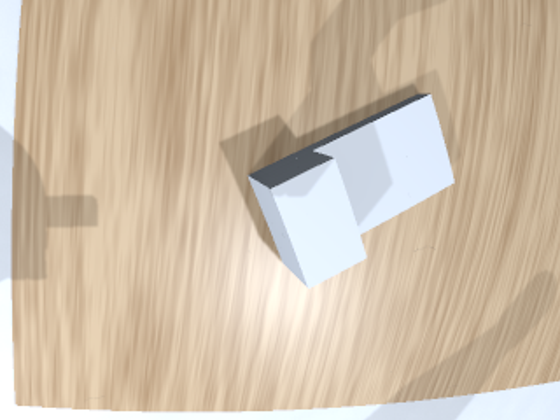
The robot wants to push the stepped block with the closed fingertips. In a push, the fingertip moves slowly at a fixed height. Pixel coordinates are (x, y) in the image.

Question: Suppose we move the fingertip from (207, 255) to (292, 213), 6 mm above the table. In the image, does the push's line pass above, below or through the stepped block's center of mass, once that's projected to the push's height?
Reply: Through it

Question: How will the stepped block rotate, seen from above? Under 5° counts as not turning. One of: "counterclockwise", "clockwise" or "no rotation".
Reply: no rotation
